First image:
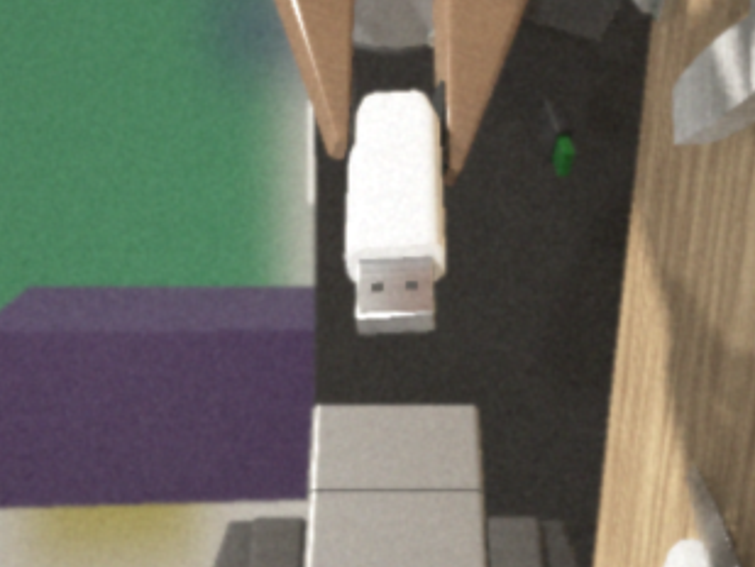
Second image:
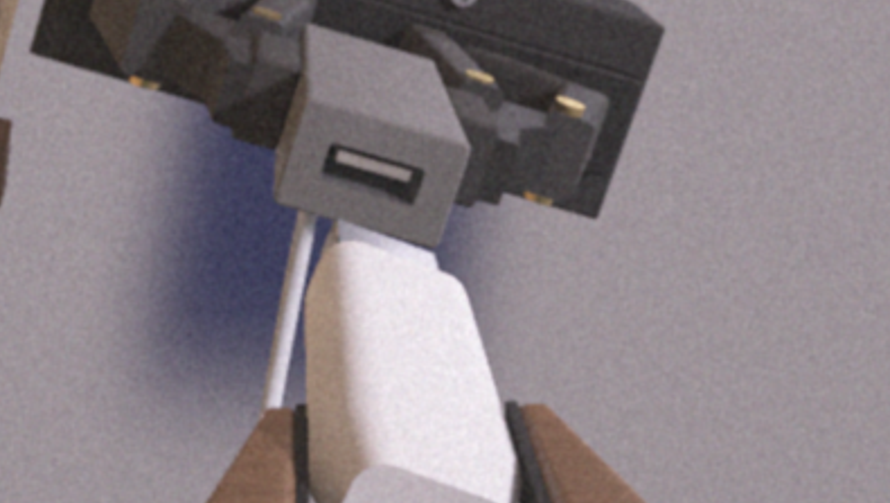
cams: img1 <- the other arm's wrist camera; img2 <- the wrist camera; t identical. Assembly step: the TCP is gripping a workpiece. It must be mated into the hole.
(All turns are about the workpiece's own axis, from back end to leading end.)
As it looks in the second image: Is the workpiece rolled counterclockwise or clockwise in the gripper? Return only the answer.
Clockwise
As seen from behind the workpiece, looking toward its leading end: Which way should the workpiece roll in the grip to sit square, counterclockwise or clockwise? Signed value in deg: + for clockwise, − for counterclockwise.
-22
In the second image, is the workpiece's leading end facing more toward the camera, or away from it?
Away
